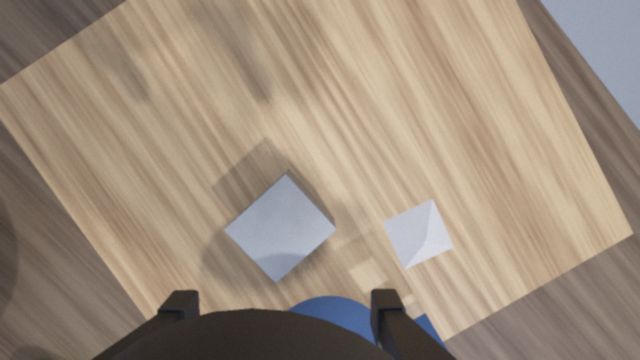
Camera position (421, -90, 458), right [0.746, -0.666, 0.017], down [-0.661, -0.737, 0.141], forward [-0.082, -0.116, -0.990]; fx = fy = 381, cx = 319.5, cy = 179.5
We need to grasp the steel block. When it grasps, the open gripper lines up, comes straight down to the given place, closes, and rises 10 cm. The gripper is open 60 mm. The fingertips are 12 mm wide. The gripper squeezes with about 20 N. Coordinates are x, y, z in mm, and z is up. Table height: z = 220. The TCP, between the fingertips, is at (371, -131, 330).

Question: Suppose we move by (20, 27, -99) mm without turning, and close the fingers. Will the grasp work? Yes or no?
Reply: No

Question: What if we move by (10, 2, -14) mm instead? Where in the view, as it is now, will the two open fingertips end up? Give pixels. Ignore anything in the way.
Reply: (225, 271) and (380, 270)

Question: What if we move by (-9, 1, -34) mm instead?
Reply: (206, 283) and (342, 282)

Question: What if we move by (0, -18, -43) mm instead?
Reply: (254, 292) and (381, 291)

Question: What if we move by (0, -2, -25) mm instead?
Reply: (220, 283) and (363, 282)

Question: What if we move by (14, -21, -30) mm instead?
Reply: (277, 289) and (415, 288)

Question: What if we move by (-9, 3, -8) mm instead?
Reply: (183, 307) and (344, 305)

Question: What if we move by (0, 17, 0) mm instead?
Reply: (166, 275) and (339, 274)
